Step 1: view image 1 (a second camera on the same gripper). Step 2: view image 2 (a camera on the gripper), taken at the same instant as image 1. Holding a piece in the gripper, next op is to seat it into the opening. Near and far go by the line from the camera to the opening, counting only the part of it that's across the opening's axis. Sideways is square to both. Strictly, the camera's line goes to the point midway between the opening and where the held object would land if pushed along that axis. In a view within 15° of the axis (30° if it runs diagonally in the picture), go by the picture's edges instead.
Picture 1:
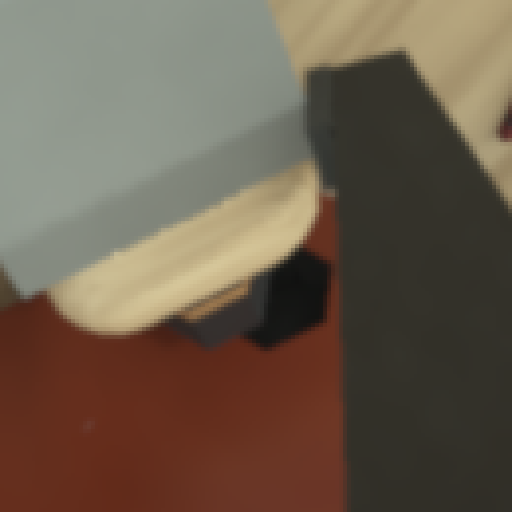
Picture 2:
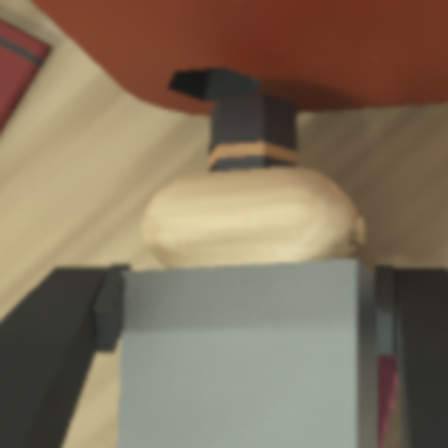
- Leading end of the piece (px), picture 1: [217, 299]
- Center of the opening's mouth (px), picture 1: [274, 292]
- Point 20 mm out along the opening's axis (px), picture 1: [226, 188]
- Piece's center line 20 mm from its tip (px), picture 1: [159, 189]
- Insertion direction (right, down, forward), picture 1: [0.21, 0.53, 0.82]
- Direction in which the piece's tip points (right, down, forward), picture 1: [0.24, 0.55, 0.80]
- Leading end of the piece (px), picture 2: [253, 106]
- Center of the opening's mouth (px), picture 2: [214, 85]
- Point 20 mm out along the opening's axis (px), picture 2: [208, 238]
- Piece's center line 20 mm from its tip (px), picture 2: [251, 263]
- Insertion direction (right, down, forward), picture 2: [0.02, -0.97, 0.24]
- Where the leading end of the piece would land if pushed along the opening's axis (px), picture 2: [254, 82]
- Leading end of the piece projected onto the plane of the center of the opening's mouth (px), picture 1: [225, 314]
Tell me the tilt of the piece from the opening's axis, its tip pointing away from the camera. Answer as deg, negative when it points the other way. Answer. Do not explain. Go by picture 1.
-2
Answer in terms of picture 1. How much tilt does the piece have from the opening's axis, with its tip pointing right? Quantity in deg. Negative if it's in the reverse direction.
0
